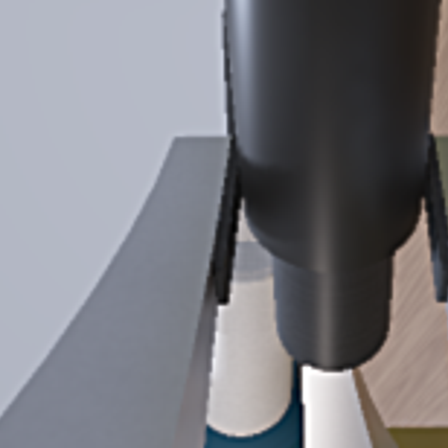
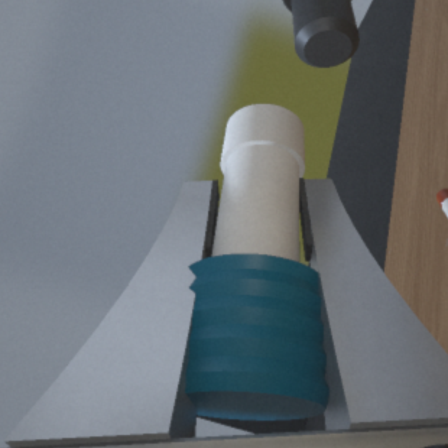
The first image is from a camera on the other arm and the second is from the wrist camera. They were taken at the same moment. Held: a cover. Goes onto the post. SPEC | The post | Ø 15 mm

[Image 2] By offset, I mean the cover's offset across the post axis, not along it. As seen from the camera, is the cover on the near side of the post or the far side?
far

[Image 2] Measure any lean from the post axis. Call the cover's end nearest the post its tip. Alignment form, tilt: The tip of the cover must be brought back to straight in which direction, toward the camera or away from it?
The tip must be brought back 5° toward the camera.

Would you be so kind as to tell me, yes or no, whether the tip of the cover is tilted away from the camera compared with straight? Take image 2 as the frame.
Yes

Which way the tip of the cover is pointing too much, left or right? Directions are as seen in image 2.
It points too much to the right.

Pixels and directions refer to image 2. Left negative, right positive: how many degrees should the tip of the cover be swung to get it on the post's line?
-3°
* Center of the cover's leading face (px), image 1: [245, 232]
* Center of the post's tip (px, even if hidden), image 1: [333, 328]
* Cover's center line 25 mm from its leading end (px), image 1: [244, 336]
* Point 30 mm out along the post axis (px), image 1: [333, 445]
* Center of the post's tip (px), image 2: [327, 49]
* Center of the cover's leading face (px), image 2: [265, 131]
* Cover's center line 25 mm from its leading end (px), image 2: [259, 216]
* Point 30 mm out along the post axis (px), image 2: [344, 158]
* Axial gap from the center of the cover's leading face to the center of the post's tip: 7 mm
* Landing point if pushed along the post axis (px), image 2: [265, 111]
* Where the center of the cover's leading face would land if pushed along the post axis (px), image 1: [242, 203]
